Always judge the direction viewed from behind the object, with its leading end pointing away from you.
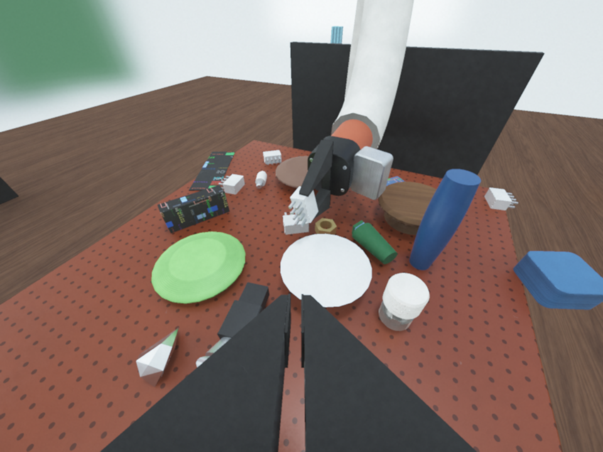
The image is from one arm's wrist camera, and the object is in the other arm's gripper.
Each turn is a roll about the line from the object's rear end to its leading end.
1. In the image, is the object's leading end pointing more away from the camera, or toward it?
toward
